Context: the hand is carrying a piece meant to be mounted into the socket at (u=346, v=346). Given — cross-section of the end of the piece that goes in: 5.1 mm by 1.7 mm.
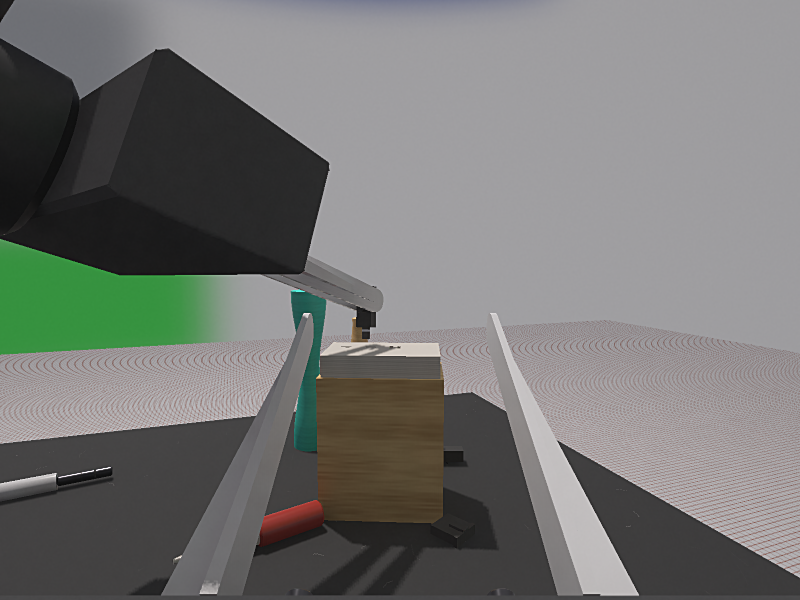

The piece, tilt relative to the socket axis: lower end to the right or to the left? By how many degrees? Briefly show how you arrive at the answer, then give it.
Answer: Lower end at (365, 339)
10 mm back along its center line: (366, 322)
If it were straight, that would be at (365, 322)
The difference has a component of 0.4 px to the right
At about 1.66 px/mm, that's 0.4 / 1.66 = 0.2 mm
Its tail end leans asin(0.2 / 10) = 1° that way, so its lower end points to the left
Answer: Left, 1°

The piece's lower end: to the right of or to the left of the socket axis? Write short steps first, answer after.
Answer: Lower end at (365, 339), socket at (346, 346)
Gap along the axis ≈ 4.2 mm
Pushed straight in, it lands at (365, 346)
Its miss has a component of 19.6 px to the right
Scale that way ≈ 1.67 px/mm
Offset = 19.6 / 1.67 = 11.7 mm
Answer: Right
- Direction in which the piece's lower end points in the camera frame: [-0.02, 1.00, -0.03]
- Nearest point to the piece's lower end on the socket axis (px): (346, 339)
